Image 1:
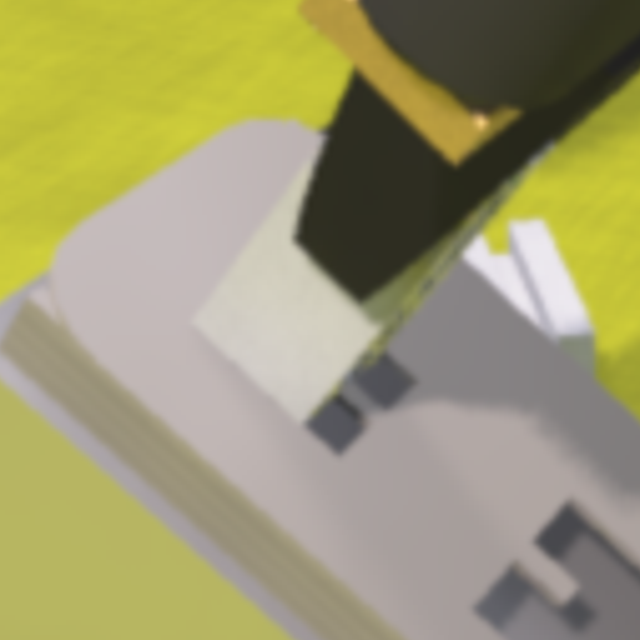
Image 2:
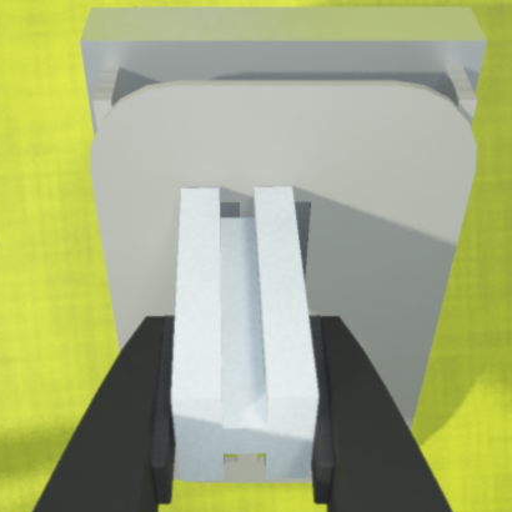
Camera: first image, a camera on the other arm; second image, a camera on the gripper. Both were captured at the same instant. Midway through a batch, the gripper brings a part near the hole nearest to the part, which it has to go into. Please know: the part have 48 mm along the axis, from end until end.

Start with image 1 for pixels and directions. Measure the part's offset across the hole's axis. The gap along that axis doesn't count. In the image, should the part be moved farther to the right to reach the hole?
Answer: Yes
